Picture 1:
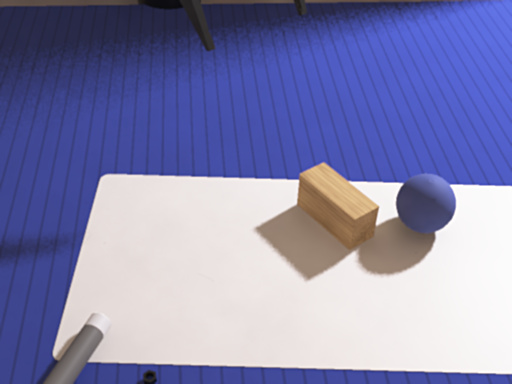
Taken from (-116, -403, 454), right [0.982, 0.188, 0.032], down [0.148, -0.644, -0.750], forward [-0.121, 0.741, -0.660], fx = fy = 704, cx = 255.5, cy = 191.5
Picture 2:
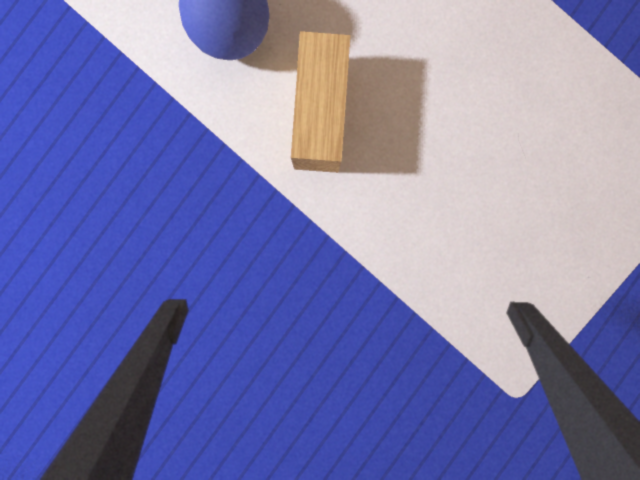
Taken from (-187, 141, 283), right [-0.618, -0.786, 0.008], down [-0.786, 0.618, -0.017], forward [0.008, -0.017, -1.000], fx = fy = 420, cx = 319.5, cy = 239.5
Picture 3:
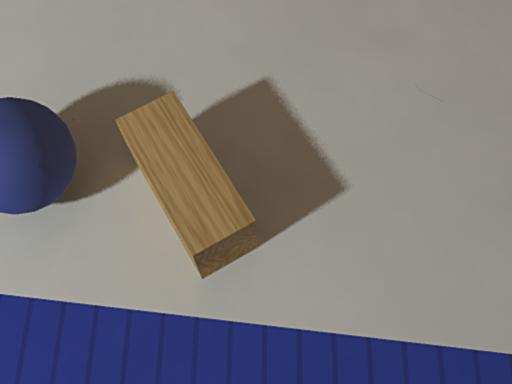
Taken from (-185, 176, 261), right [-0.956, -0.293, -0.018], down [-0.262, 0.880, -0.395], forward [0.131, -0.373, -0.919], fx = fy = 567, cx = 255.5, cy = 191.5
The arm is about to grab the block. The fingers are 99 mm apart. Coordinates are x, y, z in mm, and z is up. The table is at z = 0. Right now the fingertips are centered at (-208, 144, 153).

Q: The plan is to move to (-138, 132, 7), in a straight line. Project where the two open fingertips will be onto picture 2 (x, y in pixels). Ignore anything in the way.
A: (204, 180) and (355, 181)

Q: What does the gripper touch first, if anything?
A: Nothing

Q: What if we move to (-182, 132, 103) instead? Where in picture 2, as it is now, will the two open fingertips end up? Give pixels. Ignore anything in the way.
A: (208, 223) and (439, 225)

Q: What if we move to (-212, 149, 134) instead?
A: (200, 316) and (479, 318)
